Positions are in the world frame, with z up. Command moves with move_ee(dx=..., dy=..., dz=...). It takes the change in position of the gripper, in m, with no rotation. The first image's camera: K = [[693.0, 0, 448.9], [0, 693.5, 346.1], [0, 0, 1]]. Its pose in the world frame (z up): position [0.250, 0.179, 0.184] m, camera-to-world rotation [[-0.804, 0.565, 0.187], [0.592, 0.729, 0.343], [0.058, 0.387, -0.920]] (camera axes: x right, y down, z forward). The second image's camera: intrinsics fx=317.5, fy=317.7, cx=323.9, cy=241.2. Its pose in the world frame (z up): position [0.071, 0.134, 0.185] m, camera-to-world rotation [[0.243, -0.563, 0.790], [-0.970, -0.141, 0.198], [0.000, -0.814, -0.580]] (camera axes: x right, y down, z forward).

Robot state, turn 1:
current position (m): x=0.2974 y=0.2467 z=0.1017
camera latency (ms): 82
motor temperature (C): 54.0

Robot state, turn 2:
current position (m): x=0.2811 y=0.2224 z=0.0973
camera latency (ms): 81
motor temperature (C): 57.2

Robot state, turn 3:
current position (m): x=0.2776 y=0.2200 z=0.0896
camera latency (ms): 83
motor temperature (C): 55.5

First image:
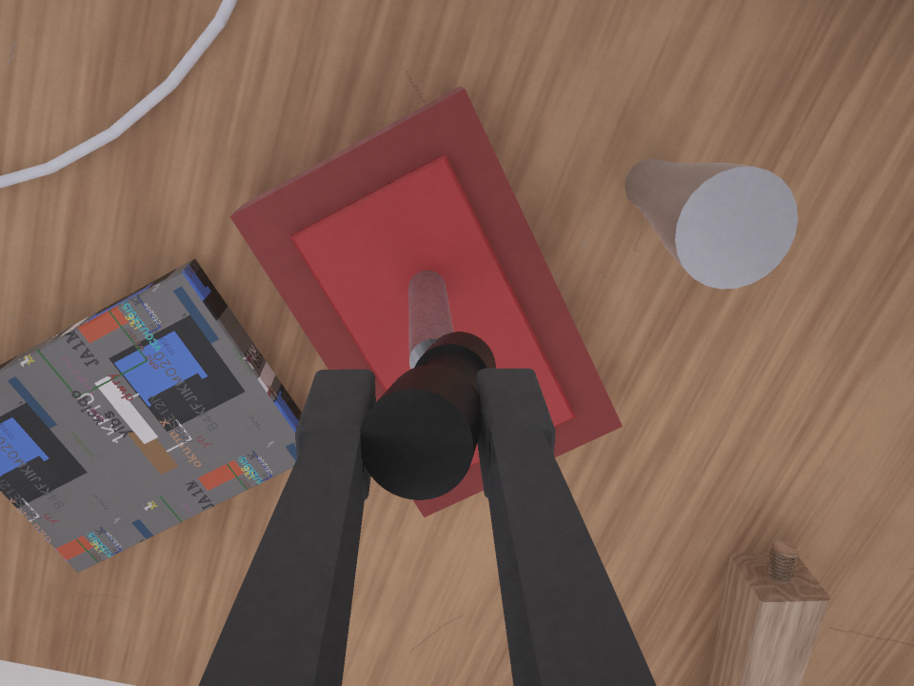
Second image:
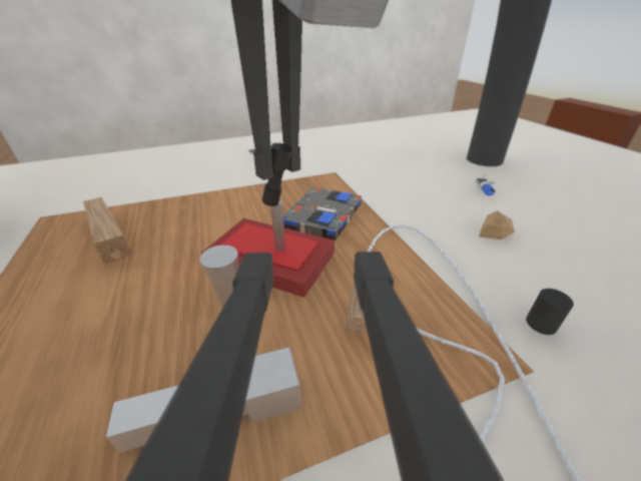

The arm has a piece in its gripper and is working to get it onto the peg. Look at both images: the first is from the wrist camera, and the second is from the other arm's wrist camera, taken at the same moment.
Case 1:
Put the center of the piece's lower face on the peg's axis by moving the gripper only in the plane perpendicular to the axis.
move_ee(dx=0.0038, dy=-0.0030, dz=0.0000)
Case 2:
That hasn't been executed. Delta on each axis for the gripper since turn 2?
x=-0.0035 y=-0.0024 z=-0.0077
